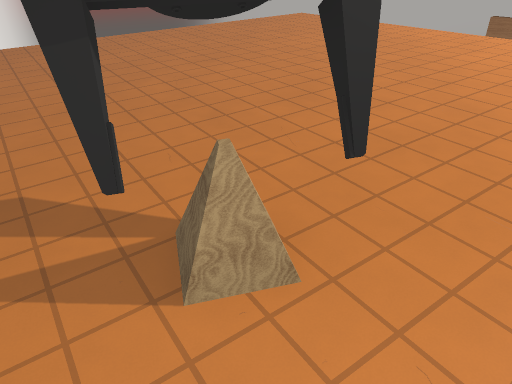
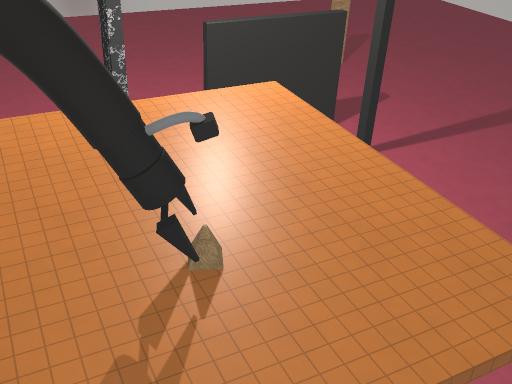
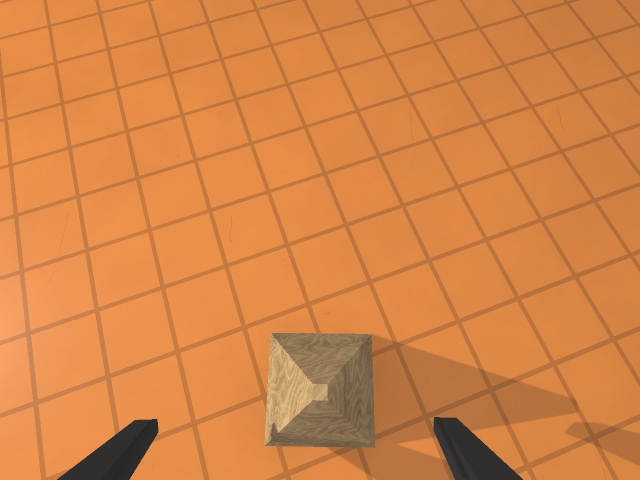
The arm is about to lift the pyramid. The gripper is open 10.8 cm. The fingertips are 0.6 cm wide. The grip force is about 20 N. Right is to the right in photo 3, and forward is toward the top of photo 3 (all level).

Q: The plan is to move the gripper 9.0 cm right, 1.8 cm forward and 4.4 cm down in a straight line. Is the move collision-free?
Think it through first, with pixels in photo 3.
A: Path of the gripper's tip: [295, 424] to [475, 376]
Height above the table: 3.7 cm to -0.8 cm
After 4.9 cm, a finger hits the pyramid at [275, 404].
Answer: No.
